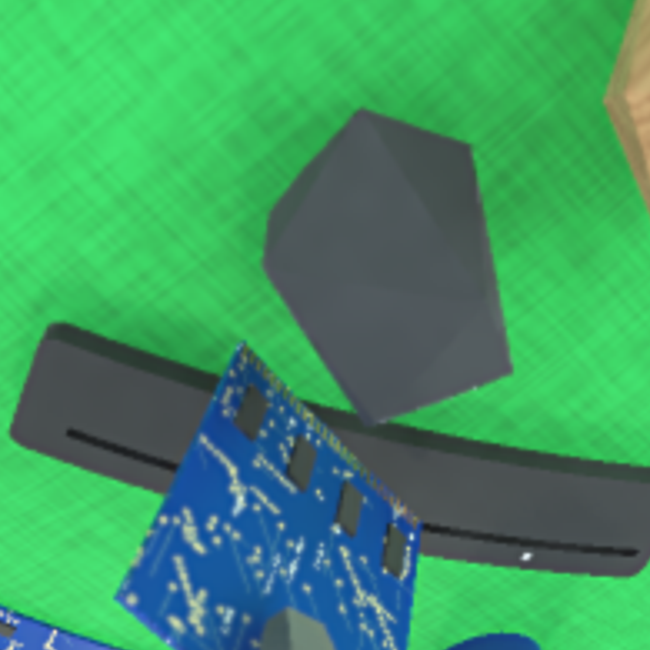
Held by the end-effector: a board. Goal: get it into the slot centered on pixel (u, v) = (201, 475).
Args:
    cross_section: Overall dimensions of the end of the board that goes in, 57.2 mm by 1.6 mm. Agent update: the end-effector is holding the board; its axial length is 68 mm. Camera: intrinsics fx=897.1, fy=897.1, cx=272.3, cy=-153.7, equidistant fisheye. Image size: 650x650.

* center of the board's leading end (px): (333, 439)
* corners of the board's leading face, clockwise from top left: (240, 346), (247, 342), (419, 518), (413, 521)
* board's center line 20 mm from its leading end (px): (317, 504)
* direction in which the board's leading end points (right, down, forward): [0.20, -0.02, 0.98]
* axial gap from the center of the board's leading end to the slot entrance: 4.8 mm
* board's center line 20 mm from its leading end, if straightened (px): (340, 503)
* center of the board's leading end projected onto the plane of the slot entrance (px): (332, 425)
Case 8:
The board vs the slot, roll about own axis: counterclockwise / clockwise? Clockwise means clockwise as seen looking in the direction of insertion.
clockwise
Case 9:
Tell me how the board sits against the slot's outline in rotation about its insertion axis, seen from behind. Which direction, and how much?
Clockwise, 30 degrees
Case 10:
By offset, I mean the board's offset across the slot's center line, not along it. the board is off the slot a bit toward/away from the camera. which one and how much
toward, 14.1 mm
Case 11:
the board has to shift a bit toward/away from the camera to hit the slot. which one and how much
away, 14.1 mm
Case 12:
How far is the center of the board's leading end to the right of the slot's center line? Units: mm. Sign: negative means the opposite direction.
+26.3
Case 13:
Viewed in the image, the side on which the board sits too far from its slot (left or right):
Right
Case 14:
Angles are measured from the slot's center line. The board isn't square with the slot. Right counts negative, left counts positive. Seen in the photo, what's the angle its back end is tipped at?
12°
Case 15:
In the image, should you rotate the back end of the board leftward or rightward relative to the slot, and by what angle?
Rightward, 12°
